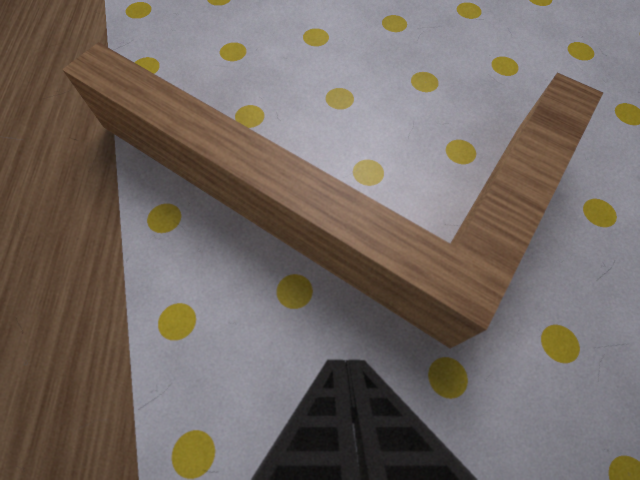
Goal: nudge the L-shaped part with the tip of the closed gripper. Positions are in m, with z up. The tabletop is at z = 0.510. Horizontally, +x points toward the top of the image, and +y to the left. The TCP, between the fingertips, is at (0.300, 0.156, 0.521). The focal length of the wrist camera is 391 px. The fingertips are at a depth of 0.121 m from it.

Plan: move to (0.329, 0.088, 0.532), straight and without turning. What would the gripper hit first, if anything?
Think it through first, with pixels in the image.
Path of the gripper's tip: (345, 366) to (559, 268)
Height above the table: 0.011 m to 0.022 m
After 0.027 m, a finger hits the L-shaped part at (442, 323).
Answer: The L-shaped part

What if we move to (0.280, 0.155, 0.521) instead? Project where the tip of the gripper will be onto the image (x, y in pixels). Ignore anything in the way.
(352, 440)
